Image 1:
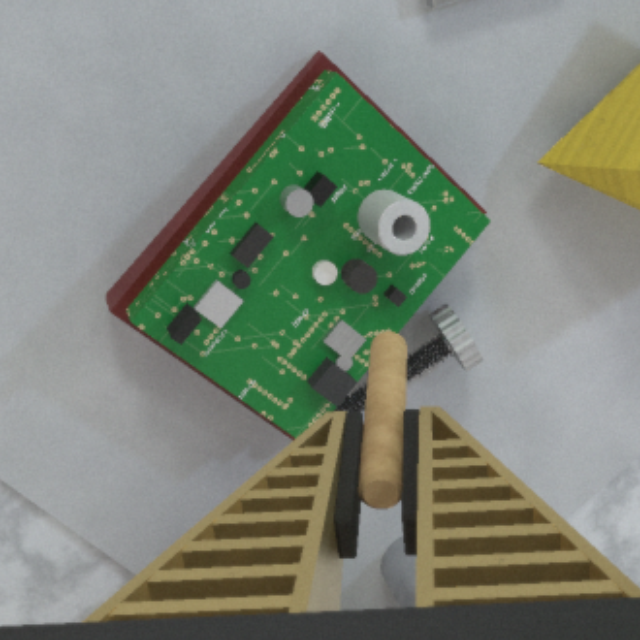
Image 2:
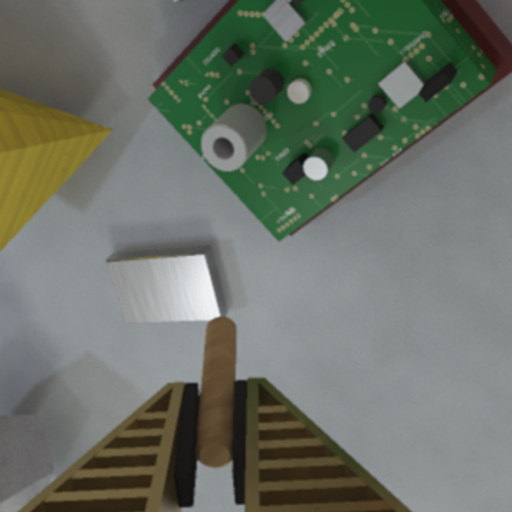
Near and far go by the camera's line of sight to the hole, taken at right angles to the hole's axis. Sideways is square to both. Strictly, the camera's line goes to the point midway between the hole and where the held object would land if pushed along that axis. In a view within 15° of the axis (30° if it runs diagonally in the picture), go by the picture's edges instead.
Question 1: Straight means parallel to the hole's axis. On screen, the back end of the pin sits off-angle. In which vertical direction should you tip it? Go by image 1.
Up
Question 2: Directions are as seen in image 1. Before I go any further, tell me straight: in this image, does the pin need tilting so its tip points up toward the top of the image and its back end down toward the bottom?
No
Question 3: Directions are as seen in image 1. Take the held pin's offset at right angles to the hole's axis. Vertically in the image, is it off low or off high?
Low
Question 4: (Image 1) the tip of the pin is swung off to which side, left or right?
right
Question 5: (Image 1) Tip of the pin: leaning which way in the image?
Right
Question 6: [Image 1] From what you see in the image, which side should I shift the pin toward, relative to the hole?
The right
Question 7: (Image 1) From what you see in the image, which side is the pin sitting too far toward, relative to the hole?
The left
